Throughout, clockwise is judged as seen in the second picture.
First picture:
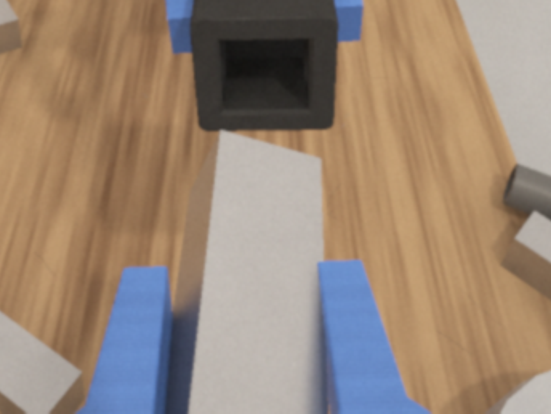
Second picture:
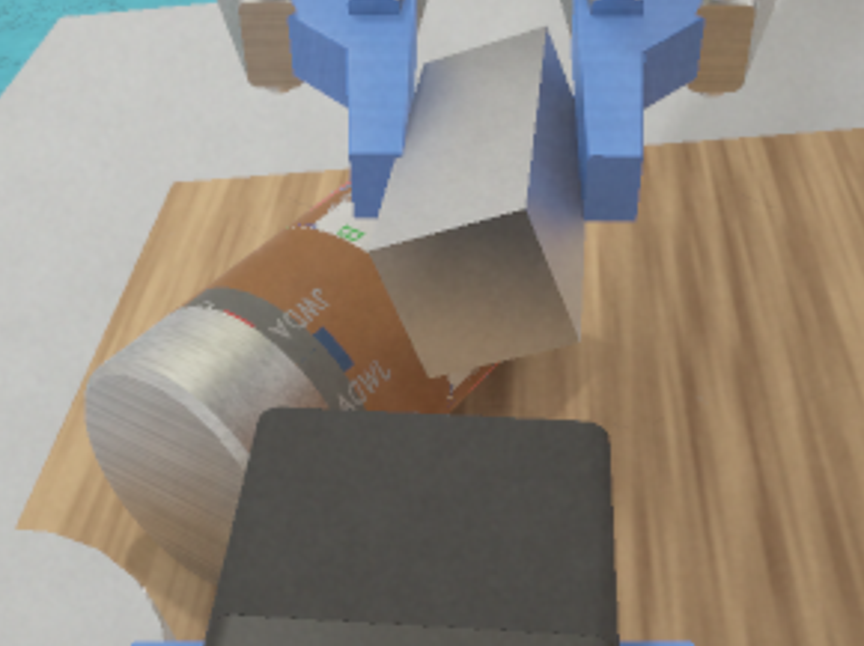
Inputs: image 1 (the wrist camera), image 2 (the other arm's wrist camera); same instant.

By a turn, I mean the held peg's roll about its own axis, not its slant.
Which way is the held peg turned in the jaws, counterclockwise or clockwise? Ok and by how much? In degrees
Counterclockwise, 21.0 degrees
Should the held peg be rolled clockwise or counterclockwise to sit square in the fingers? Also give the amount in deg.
Clockwise, 21.0 degrees
